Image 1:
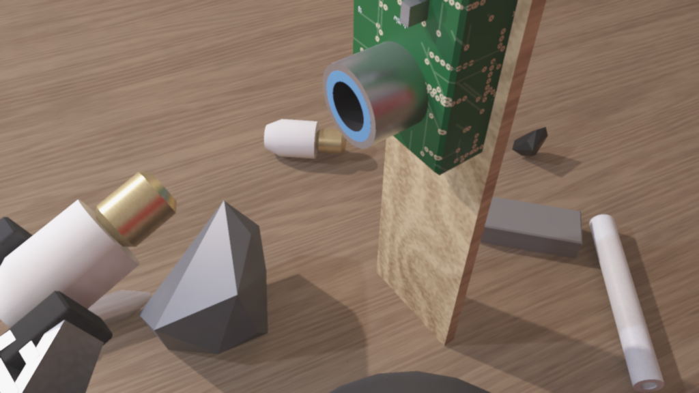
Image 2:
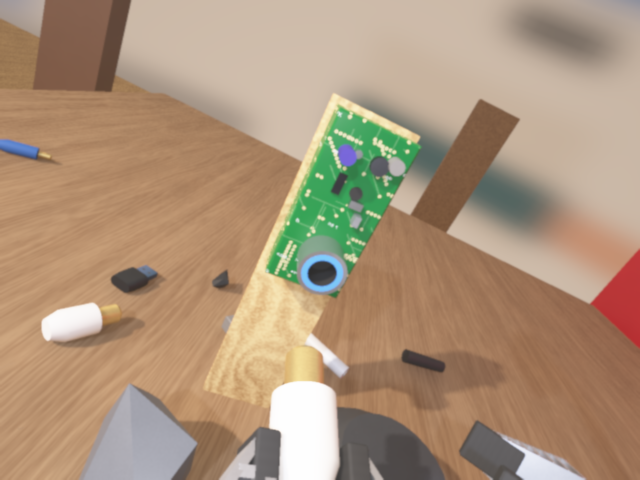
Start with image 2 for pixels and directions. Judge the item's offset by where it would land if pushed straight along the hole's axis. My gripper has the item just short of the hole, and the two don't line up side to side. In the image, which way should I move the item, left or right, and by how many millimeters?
Right, 7.2 mm
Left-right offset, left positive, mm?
7.2 mm
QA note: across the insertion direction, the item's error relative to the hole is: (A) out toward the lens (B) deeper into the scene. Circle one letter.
B
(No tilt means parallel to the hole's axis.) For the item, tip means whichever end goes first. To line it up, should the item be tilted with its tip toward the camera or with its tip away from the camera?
Tilt it 17° with its tip away from the camera.
